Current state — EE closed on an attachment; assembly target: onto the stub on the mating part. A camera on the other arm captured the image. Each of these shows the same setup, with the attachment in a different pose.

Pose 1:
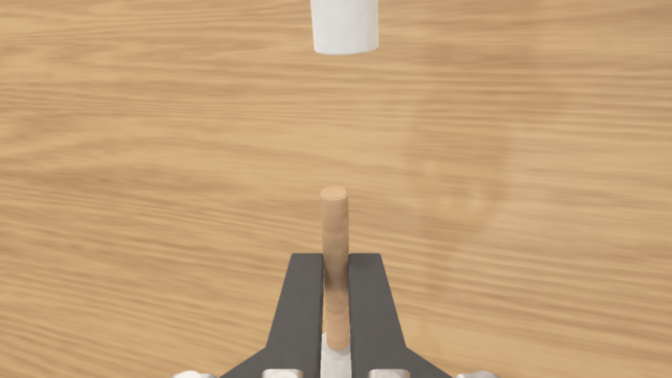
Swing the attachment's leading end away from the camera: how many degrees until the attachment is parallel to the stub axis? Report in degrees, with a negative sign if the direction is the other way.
+3
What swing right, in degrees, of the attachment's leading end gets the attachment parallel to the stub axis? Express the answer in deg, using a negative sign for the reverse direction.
-2
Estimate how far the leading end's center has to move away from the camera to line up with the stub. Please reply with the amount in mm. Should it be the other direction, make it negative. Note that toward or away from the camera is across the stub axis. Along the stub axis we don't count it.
-1.5
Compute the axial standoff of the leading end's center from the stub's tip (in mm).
30.4 mm

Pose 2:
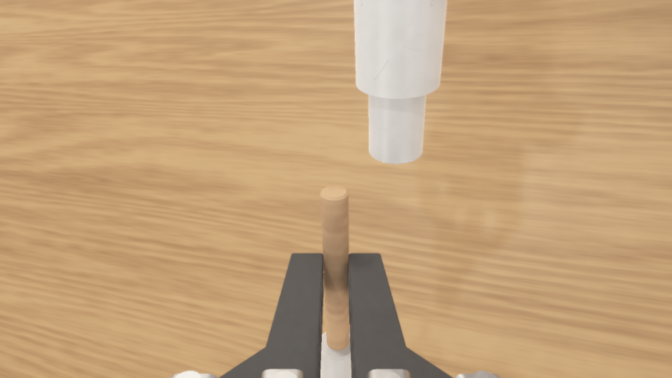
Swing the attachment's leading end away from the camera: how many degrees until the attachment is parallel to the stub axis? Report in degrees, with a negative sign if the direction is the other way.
-4
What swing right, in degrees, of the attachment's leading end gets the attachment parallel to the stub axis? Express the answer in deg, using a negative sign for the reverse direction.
-1
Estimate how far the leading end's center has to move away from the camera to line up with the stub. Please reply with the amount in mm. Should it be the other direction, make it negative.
-8.2
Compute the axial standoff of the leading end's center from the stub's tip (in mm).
6.0 mm

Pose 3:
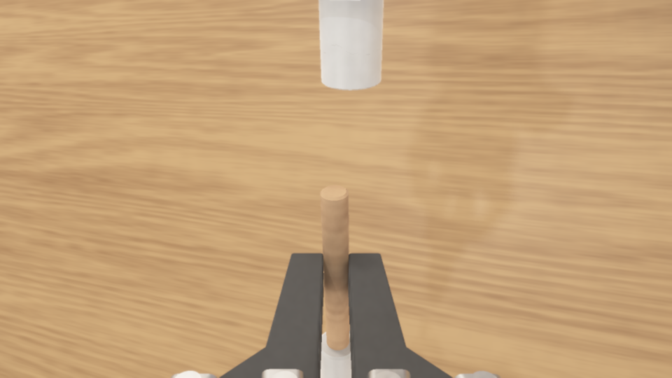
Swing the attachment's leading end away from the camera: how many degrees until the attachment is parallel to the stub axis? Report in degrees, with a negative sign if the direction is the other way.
0
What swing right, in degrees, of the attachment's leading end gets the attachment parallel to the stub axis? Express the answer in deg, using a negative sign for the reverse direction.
0
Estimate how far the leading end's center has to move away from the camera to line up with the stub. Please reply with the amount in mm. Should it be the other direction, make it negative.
-4.4
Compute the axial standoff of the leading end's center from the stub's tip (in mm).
23.3 mm

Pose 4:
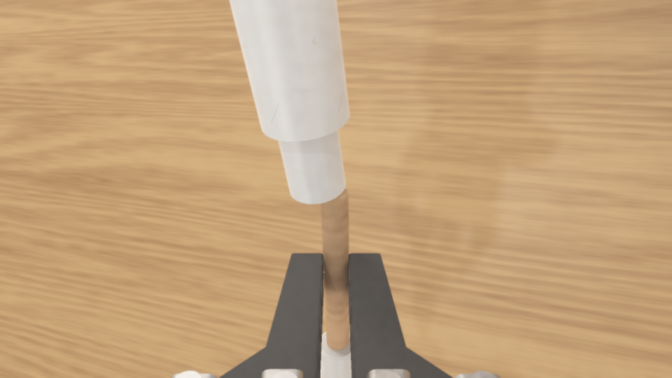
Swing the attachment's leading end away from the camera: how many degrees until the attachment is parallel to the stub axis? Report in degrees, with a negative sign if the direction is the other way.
-5
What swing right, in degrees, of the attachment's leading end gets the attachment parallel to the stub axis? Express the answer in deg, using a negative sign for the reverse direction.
-6
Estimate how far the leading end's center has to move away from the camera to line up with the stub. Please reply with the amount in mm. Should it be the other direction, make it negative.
+2.3
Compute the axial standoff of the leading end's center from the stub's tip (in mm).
2.3 mm

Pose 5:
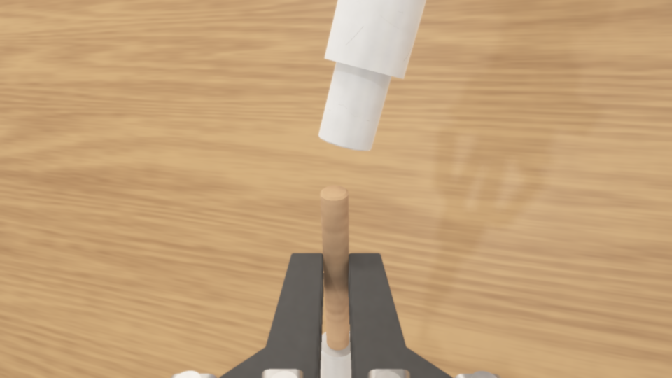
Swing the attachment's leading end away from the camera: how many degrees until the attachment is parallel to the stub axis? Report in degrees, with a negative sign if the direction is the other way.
+14
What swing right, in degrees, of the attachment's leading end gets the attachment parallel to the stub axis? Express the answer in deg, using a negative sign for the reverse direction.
+15
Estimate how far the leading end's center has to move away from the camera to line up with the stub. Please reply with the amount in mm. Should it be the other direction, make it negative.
-5.2
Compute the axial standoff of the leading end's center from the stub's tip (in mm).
9.2 mm

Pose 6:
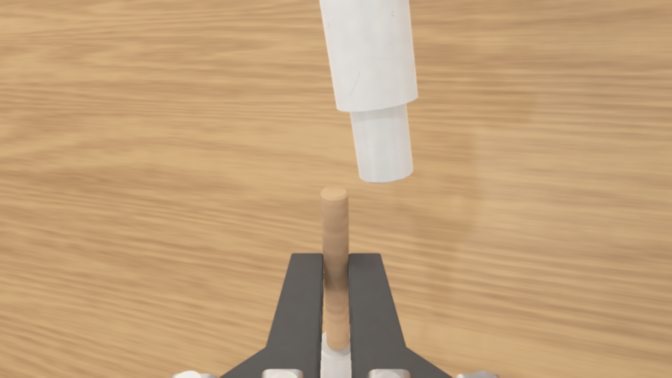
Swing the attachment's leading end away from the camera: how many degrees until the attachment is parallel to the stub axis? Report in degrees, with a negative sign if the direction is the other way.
+9
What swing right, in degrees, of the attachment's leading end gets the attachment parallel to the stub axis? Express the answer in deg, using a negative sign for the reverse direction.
-9
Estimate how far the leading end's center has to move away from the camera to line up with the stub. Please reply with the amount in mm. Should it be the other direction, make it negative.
-3.9
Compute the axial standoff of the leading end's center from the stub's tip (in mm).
2.4 mm

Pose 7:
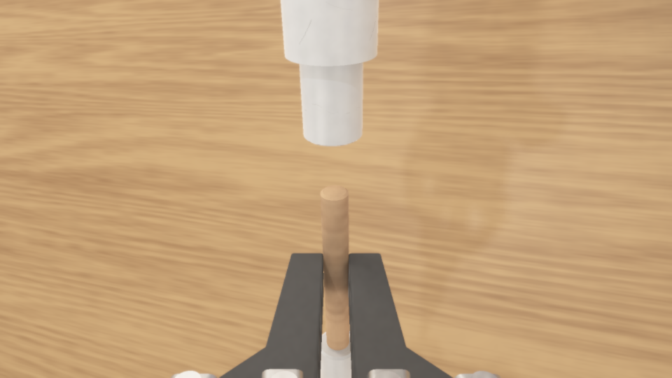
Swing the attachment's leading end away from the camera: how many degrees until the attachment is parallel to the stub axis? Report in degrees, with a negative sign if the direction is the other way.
0
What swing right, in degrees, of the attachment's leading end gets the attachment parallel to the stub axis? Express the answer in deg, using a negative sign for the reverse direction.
0
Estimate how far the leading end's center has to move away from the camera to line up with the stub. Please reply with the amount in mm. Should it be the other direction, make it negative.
0.0
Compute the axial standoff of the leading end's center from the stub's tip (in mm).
13.5 mm

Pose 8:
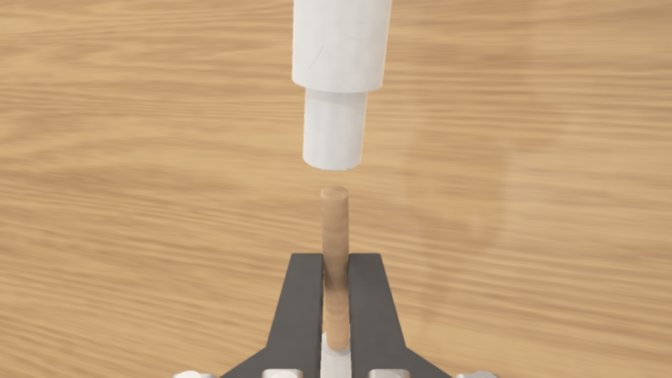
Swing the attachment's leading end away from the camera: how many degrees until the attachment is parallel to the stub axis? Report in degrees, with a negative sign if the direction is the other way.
+4
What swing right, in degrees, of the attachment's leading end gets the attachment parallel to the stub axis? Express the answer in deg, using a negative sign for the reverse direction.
+5
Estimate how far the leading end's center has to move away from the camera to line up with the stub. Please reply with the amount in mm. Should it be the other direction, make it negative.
+1.6
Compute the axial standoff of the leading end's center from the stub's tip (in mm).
8.6 mm
